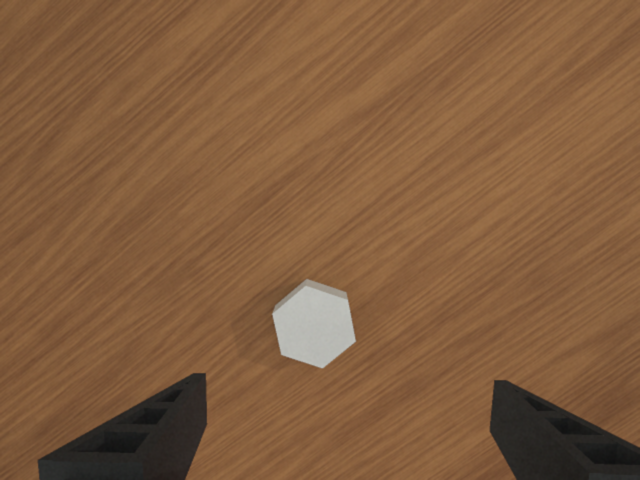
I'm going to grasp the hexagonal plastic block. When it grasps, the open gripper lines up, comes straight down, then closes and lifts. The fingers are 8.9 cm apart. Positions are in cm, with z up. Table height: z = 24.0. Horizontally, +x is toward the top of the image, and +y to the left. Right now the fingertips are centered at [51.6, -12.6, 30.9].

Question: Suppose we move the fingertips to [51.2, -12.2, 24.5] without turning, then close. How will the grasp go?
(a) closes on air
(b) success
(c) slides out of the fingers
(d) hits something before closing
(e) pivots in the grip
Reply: b

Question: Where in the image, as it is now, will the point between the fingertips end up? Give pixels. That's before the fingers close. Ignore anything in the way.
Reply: [330, 336]

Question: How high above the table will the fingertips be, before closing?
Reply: 0.5 cm

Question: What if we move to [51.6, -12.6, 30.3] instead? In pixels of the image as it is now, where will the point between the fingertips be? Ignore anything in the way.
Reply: [347, 391]
